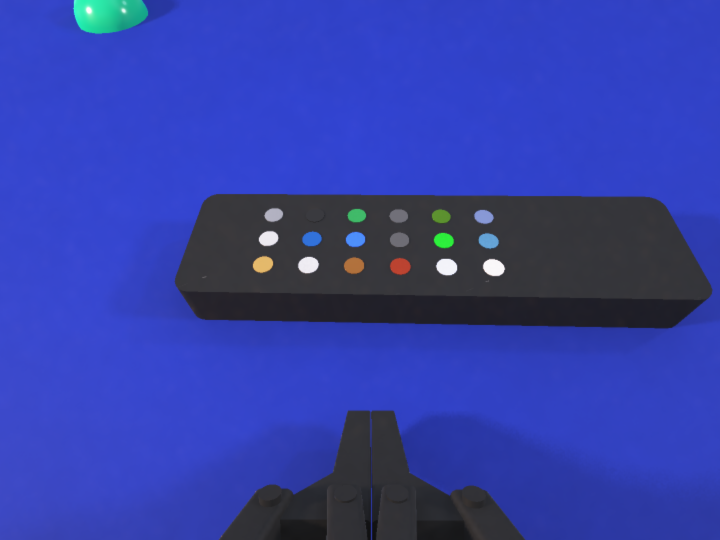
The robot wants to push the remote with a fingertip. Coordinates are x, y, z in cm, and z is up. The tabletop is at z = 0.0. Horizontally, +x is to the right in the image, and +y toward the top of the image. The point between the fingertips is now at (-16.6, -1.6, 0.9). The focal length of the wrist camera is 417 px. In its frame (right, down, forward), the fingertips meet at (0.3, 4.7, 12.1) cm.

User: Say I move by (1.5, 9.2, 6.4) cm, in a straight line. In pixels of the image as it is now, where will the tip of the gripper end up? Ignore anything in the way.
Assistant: (414, 52)

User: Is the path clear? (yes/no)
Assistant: yes

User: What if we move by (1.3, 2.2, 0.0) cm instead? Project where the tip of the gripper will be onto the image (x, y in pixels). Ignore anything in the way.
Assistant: (408, 360)
